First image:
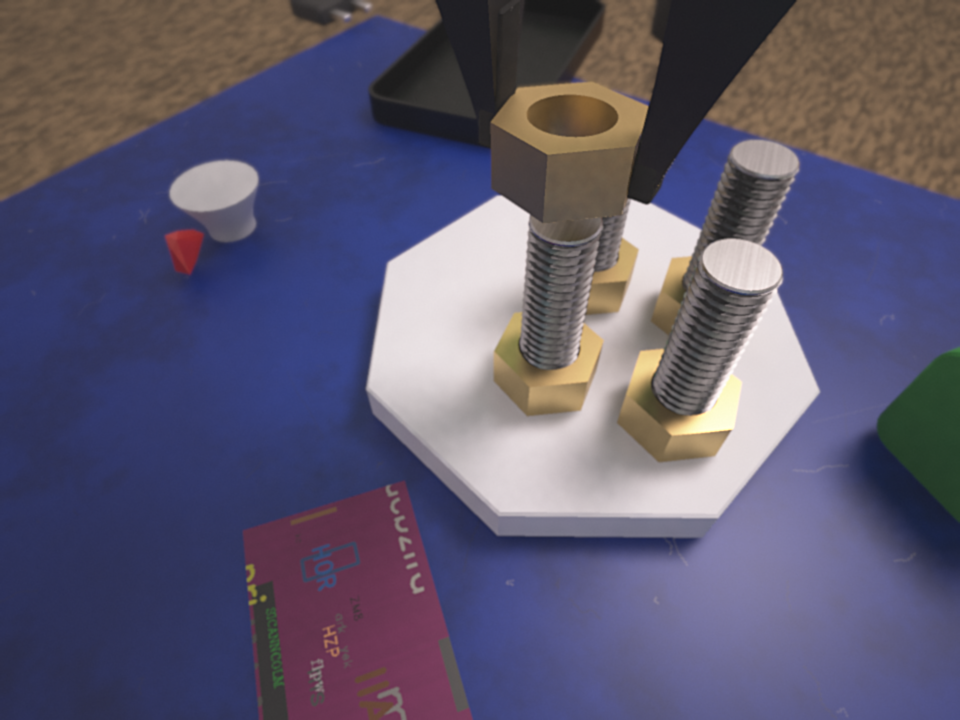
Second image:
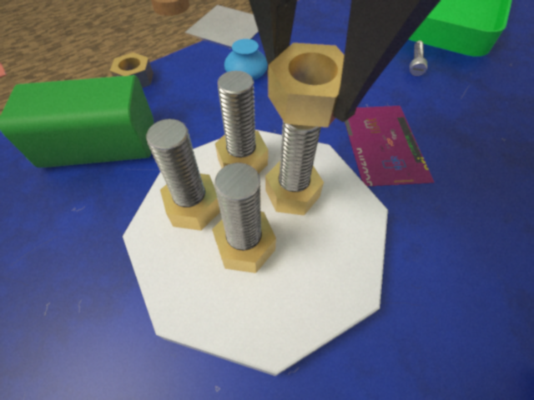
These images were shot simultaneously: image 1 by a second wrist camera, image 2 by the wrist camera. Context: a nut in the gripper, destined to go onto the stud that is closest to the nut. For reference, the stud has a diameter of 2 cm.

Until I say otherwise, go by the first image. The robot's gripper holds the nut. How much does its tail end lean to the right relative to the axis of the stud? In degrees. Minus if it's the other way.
-1
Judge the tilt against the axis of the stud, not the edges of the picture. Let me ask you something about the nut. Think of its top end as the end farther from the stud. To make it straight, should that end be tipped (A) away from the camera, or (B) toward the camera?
B
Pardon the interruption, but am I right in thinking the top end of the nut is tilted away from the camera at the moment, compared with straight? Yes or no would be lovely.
Yes
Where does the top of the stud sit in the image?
(565, 219)
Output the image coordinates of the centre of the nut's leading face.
(565, 182)
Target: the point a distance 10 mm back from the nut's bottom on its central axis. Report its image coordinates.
(569, 144)
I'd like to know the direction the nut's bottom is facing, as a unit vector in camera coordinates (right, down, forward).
[0.02, 0.66, 0.75]
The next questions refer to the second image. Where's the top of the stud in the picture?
(303, 116)
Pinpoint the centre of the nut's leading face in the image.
(308, 99)
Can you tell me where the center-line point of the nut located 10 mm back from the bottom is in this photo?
(310, 82)
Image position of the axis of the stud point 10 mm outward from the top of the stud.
(305, 99)
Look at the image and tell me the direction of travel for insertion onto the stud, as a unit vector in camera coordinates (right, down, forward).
[0.01, 0.54, 0.84]
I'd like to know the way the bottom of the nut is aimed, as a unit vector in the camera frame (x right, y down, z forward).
[0.01, 0.49, 0.87]
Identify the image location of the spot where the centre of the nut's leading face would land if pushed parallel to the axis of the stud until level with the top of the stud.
(305, 117)
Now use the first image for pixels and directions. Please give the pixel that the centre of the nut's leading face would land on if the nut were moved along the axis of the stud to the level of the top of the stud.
(560, 217)
